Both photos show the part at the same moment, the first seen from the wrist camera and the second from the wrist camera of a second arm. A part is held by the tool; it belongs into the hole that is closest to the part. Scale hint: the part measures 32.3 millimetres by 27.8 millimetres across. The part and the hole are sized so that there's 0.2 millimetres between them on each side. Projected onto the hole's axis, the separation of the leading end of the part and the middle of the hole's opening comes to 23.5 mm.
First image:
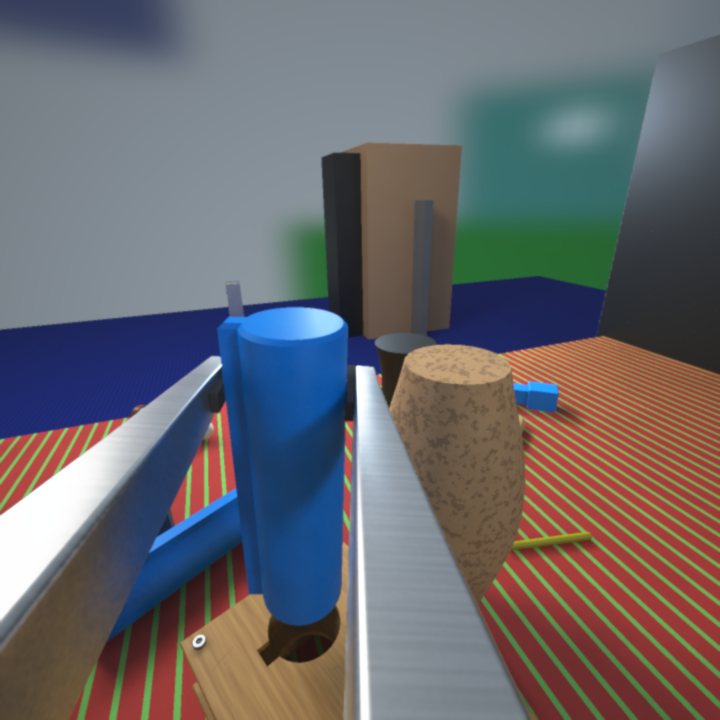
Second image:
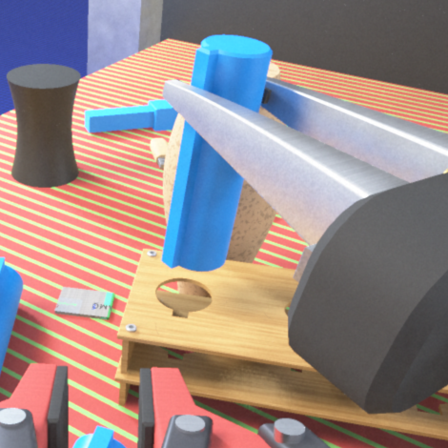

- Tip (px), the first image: (302, 588)
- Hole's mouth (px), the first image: (304, 623)
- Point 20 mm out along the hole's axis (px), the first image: (300, 587)
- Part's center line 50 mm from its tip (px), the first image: (299, 478)
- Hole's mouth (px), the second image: (184, 294)
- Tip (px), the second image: (195, 256)
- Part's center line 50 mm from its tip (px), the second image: (214, 160)
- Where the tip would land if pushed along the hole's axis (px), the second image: (190, 296)
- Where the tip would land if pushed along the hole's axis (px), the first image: (307, 631)

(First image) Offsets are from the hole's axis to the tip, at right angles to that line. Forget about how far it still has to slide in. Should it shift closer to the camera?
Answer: No

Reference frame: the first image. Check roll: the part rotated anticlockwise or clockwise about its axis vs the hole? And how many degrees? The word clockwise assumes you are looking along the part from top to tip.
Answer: Clockwise, 42°

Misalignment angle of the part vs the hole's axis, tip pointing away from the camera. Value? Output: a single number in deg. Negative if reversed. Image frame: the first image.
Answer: 3

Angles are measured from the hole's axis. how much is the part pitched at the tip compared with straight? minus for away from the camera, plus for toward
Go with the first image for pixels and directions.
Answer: -3°

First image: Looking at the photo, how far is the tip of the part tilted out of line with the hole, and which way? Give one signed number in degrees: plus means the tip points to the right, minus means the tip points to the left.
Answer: -3°

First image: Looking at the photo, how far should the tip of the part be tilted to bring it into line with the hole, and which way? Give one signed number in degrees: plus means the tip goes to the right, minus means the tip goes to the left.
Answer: 3°
